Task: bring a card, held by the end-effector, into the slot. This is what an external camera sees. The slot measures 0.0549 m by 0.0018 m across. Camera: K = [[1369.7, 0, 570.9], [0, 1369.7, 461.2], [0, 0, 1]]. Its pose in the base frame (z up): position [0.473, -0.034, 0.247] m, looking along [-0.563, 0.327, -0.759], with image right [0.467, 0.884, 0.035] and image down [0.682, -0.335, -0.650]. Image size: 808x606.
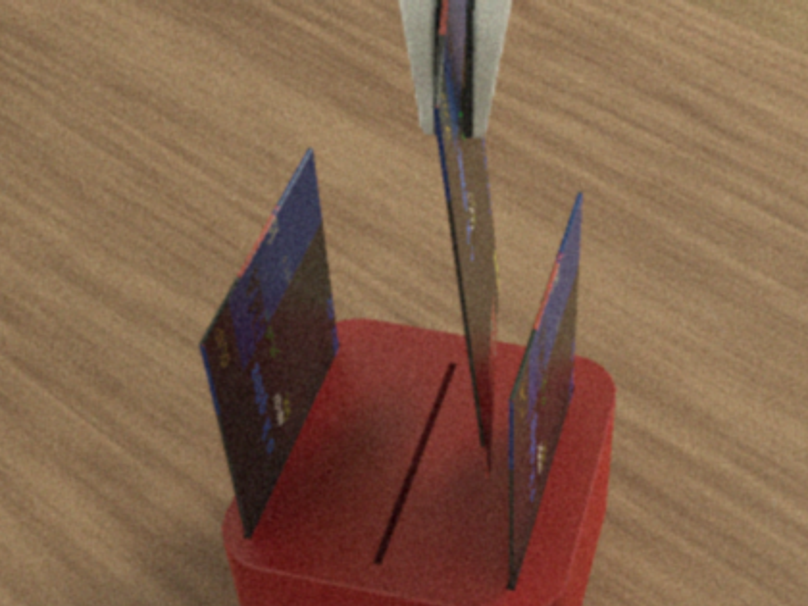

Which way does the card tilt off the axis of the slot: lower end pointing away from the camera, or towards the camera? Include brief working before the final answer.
If it were straight, the card would be seen about 44° from end-on
It's seen about 42° from end-on
Its upper end leans 44 - 42 = 2° towards the camera, so its lower end points away from the camera
Answer: away

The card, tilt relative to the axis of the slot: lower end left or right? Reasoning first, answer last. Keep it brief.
Lower end at (492, 374)
50 mm back along its center line: (469, 179)
If it were straight, that would be at (490, 170)
The difference has a component of 21.9 px left
At about 5.85 px/mm, that's 21.9 / 5.85 = 3.7 mm
Its upper end leans asin(3.7 / 50) = 4° that way, so its lower end points right
Answer: right

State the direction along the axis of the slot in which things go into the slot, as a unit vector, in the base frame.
[0.00, 0.00, -1.00]

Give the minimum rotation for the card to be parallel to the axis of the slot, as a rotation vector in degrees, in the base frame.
[-5, 0, 0]

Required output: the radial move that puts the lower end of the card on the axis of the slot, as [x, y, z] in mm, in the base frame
[2.6, -18.2, 0.0]

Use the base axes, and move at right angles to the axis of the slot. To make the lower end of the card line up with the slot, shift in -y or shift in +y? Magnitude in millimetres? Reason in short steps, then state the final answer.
Move right ≈ -15.8 mm, along [0.39, 0.92, 0.00]
Move away from the camera ≈ -9.5 mm, along [-0.92, 0.39, 0.00]
y: -15.8 × 0.92 + -9.5 × 0.39 = -18.2 mm
Answer: -y, 18.2 mm

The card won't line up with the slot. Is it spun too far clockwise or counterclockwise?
It's spun 12° too far counterclockwise.

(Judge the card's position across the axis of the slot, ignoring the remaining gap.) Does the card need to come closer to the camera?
Yes.

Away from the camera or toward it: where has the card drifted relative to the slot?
Away from it
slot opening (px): (417, 457)
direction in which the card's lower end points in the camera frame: [0.04, 0.61, 0.79]
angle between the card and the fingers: 8°
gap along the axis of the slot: 13.3 mm
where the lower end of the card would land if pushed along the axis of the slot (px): (493, 419)
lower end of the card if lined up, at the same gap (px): (414, 412)
